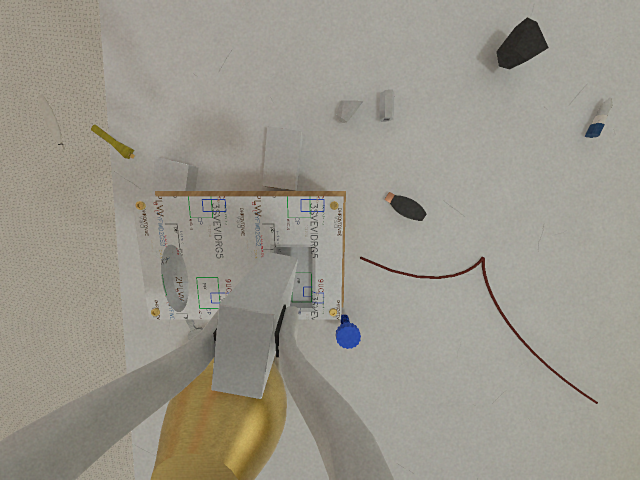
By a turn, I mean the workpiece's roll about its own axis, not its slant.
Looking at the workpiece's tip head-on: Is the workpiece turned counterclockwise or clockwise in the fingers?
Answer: Counterclockwise
